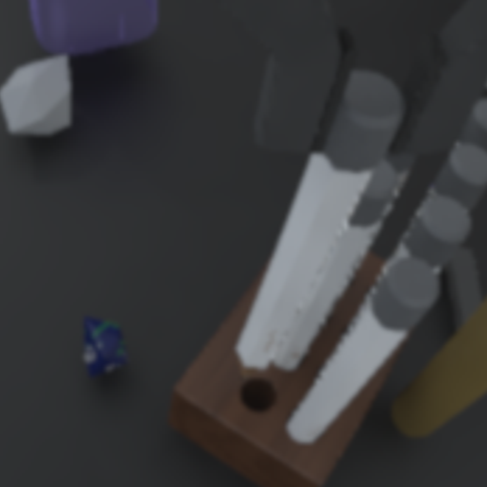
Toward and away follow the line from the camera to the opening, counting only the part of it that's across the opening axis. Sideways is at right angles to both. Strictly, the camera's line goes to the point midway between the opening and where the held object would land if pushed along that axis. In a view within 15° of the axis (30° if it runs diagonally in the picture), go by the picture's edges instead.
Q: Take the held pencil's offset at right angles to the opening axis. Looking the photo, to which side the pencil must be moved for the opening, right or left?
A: Right
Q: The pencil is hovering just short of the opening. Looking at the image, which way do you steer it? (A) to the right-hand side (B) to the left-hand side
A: A
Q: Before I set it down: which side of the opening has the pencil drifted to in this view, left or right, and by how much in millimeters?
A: Left, 6 millimeters
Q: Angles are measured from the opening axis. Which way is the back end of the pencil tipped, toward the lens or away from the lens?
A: Toward the lens
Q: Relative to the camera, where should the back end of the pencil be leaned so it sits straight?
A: Away from the camera
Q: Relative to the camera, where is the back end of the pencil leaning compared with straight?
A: Toward the camera
